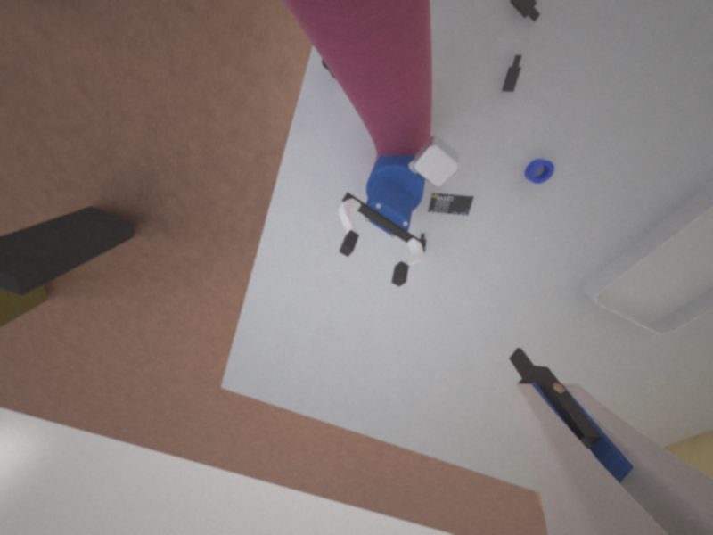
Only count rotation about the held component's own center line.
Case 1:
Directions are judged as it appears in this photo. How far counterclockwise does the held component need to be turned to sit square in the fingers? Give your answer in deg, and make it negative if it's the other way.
11.5
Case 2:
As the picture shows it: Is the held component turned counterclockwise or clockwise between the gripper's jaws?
Clockwise
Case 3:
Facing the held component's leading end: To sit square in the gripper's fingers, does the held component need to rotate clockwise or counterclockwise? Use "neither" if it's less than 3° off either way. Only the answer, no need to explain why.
Clockwise
